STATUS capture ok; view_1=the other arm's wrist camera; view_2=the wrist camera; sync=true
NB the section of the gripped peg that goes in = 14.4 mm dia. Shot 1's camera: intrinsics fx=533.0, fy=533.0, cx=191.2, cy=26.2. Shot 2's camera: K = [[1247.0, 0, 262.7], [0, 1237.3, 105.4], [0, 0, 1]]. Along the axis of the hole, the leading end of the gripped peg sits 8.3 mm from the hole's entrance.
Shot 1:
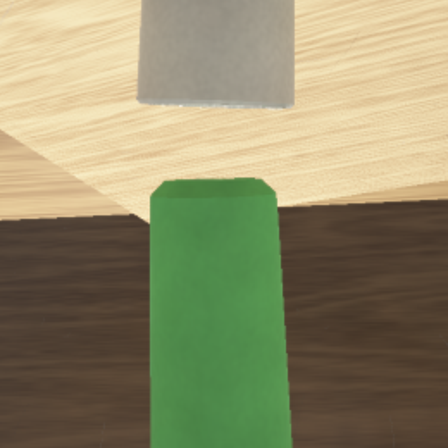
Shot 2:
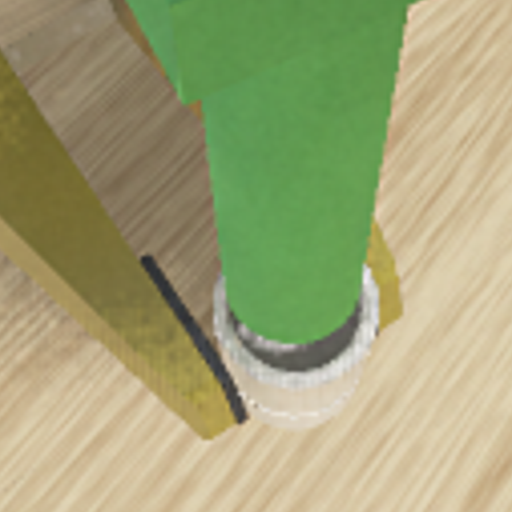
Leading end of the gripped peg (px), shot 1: (212, 179)
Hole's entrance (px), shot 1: (214, 106)
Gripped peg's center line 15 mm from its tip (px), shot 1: (217, 324)
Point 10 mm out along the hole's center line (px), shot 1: (212, 193)
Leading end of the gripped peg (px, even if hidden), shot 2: (292, 282)
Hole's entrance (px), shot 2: (295, 305)
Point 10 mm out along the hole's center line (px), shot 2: (296, 283)
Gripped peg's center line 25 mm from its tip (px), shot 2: (294, 186)
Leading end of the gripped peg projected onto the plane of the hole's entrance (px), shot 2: (291, 300)
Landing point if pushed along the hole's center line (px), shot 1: (214, 106)

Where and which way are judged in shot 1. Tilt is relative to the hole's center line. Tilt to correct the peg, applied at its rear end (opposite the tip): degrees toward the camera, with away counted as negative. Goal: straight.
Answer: -5°

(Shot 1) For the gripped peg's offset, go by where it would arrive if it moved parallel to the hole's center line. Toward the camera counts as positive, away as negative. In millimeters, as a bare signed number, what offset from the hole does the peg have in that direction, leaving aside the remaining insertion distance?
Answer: 0.7

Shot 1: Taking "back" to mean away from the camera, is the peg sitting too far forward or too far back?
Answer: too far forward

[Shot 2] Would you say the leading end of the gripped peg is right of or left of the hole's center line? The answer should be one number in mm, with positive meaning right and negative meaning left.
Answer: -0.4

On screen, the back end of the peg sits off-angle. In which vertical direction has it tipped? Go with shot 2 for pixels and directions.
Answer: Up

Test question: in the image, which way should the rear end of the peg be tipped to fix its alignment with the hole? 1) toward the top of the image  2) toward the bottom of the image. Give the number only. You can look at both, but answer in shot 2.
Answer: 2
